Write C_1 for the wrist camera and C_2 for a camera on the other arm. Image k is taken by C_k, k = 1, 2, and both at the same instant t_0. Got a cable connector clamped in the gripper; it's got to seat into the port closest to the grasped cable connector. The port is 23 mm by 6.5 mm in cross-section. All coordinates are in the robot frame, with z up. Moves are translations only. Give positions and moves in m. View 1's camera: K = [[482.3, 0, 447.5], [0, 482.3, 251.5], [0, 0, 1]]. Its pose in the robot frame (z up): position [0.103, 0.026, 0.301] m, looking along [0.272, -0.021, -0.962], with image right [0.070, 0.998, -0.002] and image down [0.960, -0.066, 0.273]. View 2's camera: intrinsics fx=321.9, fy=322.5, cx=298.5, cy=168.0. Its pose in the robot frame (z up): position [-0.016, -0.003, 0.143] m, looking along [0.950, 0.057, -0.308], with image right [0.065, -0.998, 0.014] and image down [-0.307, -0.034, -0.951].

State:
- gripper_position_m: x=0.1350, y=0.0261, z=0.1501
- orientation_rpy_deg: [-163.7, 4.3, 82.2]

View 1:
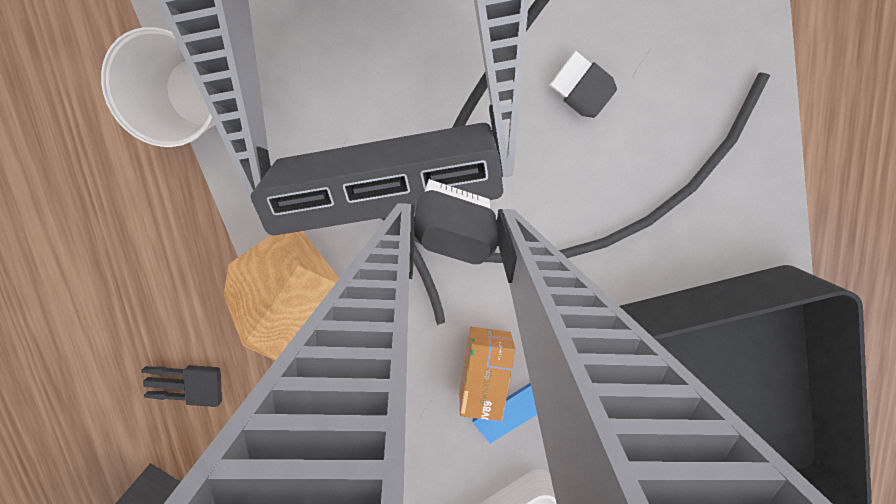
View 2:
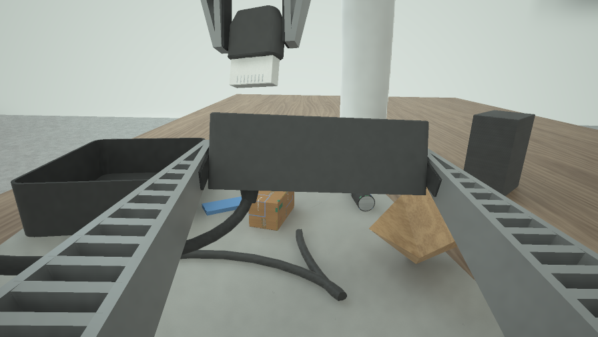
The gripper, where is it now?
x=0.1350, y=0.0261, z=0.1501
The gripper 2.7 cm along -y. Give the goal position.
x=0.1350, y=-0.0009, z=0.1501
